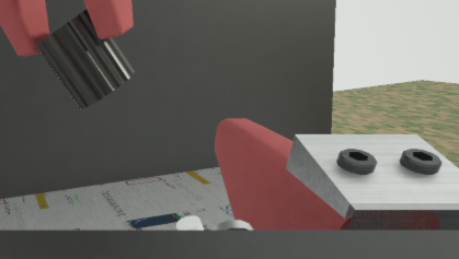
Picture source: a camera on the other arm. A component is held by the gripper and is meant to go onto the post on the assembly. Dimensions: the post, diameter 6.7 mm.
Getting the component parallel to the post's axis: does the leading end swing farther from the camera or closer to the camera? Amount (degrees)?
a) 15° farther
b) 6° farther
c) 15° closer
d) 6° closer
b

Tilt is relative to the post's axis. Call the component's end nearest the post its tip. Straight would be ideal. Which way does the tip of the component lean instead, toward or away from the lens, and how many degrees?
Toward the lens, 6°
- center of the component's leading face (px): (106, 90)
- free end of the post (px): (188, 222)
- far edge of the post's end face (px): (185, 217)
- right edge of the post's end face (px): (199, 218)
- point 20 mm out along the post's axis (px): (164, 160)
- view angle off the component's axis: 83°
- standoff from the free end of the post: 43 mm
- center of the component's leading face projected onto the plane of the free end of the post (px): (162, 230)
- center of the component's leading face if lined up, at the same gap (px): (134, 80)
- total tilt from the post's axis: 14°
